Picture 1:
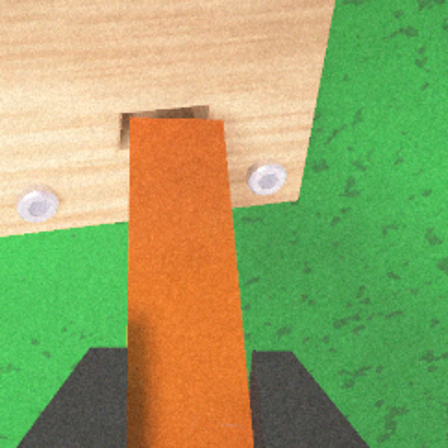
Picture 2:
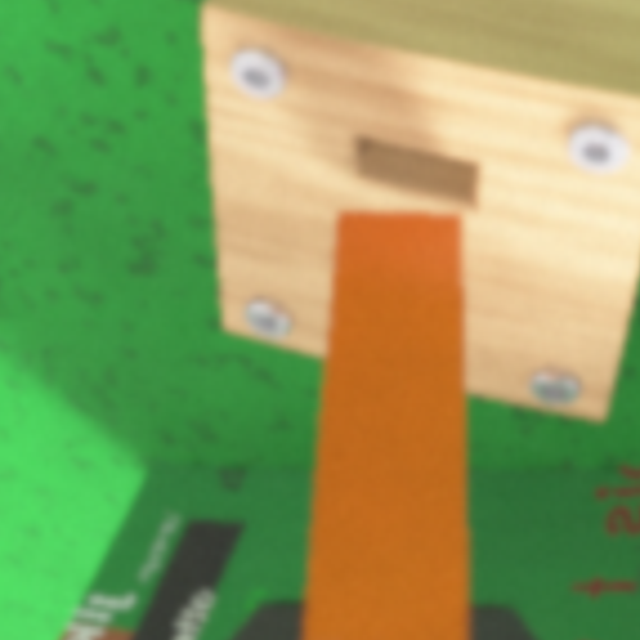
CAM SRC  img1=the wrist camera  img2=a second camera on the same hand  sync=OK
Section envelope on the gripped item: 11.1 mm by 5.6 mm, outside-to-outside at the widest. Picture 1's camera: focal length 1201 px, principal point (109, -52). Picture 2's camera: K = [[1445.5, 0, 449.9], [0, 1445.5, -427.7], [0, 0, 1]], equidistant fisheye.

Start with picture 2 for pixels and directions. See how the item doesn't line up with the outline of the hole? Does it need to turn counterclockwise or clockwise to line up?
clockwise

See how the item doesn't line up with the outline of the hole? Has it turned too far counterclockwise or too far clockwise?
counterclockwise

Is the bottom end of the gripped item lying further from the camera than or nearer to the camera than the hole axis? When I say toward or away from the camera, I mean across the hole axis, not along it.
Further

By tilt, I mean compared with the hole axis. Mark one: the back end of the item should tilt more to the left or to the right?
left

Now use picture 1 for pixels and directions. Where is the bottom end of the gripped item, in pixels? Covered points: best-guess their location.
(175, 132)

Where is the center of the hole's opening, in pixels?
(165, 130)

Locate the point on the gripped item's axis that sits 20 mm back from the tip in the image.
(180, 254)

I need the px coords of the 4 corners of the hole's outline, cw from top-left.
(123, 116), (211, 107), (206, 143), (120, 153)

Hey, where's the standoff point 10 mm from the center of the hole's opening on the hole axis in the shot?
(188, 184)

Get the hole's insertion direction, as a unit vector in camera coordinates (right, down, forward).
[-0.23, -0.51, 0.83]

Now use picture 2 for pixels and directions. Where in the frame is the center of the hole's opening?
(413, 173)

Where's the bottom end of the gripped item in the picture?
(401, 225)

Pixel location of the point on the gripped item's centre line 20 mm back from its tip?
(395, 403)

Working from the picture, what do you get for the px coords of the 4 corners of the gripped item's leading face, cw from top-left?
(347, 210), (454, 211), (454, 240), (349, 239)

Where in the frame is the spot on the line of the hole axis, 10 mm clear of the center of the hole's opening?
(381, 251)

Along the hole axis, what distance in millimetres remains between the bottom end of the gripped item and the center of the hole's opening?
4 mm

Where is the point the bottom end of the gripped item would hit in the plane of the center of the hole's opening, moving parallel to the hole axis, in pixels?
(413, 195)

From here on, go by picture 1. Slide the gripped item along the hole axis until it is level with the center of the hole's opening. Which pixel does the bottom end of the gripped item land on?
(166, 111)

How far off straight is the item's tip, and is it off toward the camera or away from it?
5°, away from the camera

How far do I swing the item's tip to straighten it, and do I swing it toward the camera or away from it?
5°, toward the camera
